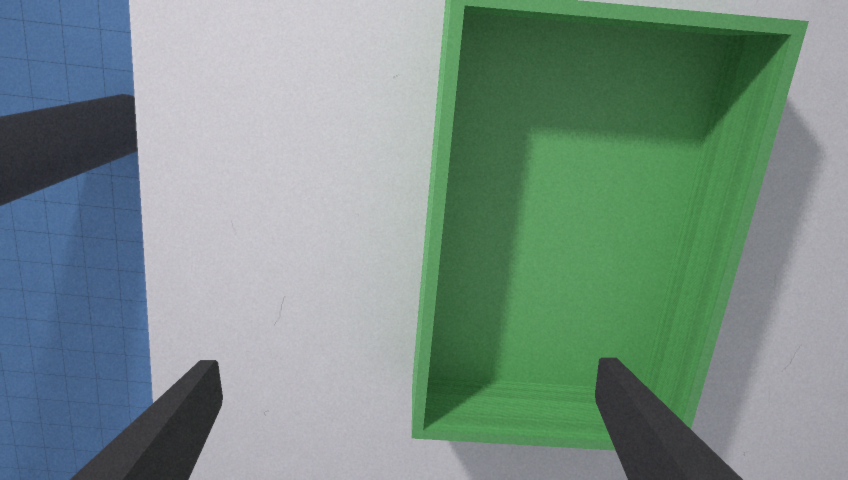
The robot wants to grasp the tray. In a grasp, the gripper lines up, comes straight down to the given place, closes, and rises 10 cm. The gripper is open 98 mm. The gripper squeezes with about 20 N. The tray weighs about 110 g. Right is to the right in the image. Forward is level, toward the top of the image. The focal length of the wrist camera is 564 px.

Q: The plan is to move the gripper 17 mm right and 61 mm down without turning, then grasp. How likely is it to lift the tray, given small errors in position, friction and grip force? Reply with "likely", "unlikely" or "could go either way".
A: likely

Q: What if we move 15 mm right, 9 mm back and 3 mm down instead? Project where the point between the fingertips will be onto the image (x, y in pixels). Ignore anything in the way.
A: (465, 401)

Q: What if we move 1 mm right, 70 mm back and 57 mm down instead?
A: (414, 449)
